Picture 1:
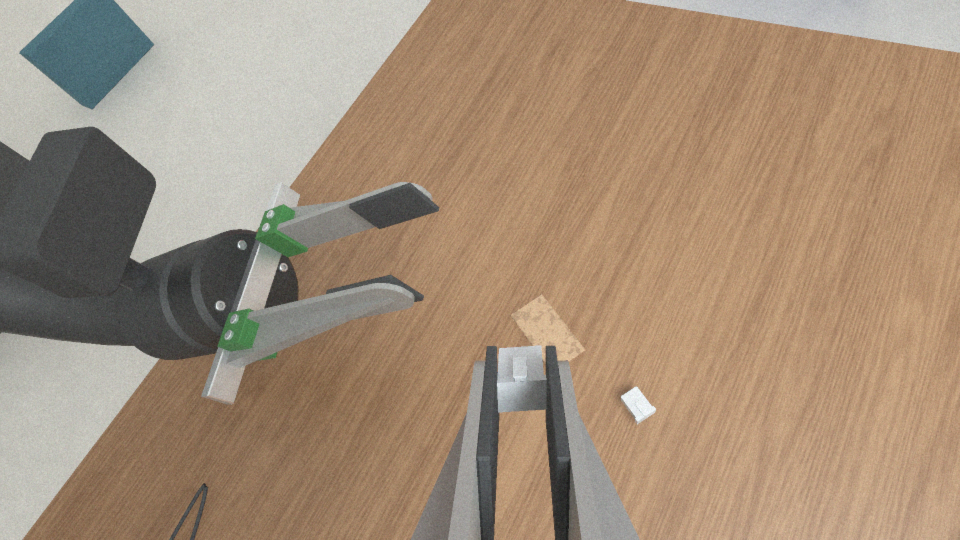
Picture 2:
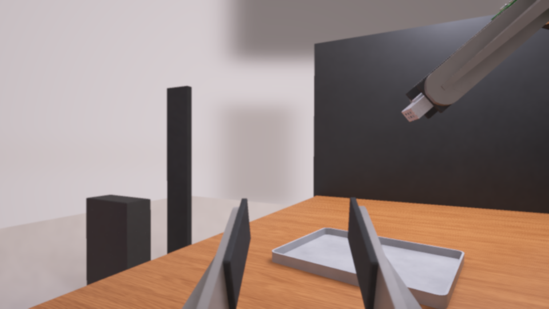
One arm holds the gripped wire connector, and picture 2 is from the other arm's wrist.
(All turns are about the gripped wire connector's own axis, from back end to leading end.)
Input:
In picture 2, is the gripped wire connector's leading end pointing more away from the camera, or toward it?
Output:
Toward
